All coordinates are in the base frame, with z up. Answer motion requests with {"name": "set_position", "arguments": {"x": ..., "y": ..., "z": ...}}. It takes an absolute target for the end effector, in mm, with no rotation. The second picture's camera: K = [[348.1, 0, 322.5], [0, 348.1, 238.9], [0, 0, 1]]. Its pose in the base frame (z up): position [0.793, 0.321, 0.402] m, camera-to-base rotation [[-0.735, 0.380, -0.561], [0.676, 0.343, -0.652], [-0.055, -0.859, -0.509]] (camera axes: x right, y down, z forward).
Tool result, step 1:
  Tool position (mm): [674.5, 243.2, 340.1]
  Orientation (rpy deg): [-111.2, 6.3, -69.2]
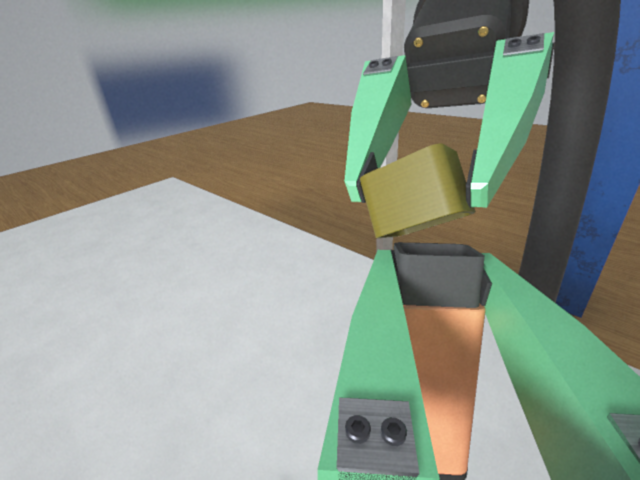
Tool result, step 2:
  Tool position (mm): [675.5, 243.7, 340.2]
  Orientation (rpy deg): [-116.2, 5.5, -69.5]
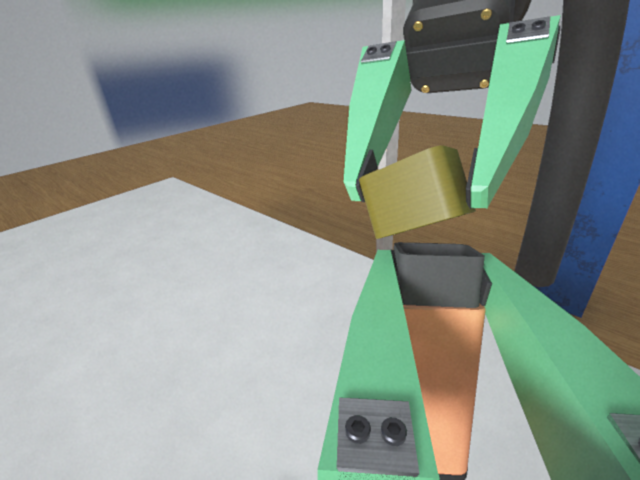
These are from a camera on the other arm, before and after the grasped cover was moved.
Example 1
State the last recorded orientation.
[-116.2, 5.5, -69.5]

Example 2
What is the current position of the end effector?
[675.5, 243.7, 340.2]

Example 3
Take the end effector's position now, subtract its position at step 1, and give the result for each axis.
[1.0, 0.5, 0.1]

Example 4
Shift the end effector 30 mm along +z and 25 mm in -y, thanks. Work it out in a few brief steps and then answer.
Now at [675.5, 243.7, 340.2]
Move by [0.0, -25.0, 30.0]
x: 675.5 + 0.0 = 675.5
y: 243.7 - 25.0 = 218.7
z: 340.2 + 30.0 = 370.2
=> {"name": "set_position", "arguments": {"x": 675.5, "y": 218.7, "z": 370.2}}
